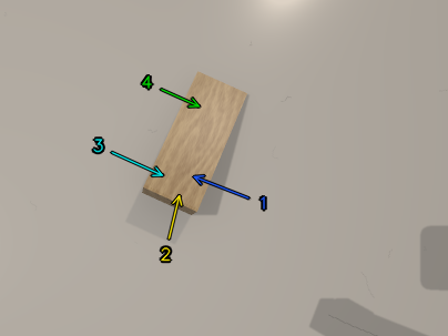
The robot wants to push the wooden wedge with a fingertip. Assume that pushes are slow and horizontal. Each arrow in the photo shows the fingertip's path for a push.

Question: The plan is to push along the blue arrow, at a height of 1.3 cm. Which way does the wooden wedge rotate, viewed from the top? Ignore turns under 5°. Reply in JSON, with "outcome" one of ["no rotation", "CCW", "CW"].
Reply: {"outcome": "CW"}
